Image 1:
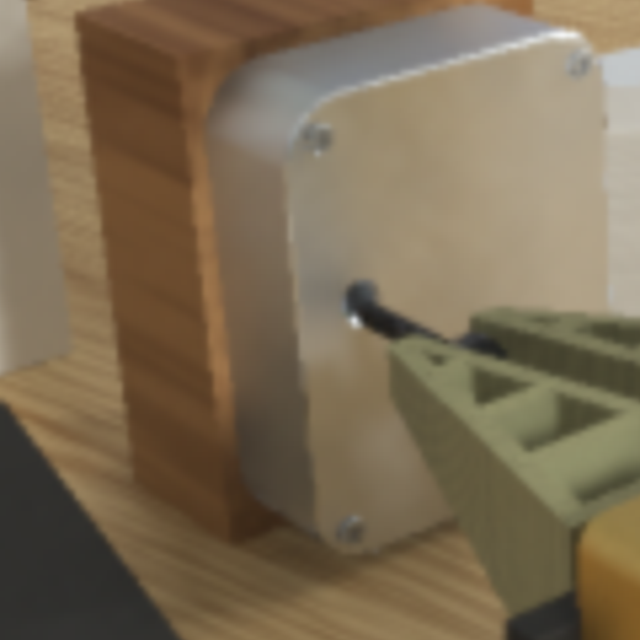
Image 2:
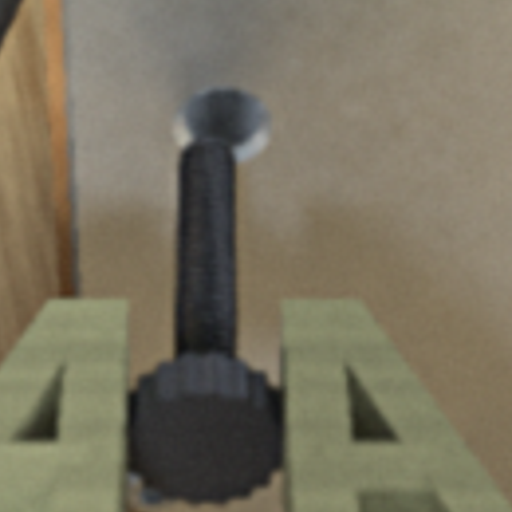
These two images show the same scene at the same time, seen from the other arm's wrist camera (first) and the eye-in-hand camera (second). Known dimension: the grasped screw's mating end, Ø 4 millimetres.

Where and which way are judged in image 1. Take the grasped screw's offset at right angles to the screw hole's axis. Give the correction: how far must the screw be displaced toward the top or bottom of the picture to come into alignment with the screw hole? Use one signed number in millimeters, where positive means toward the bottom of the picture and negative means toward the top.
-1 mm

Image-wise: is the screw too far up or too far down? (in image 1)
Too far down

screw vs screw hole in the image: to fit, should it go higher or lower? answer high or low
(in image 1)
high
